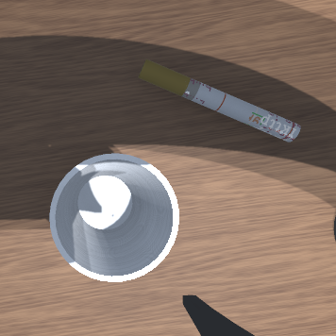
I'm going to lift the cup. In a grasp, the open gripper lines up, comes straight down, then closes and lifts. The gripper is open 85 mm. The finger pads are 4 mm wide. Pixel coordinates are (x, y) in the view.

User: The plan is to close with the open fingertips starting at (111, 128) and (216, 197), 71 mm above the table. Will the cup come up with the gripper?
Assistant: No.
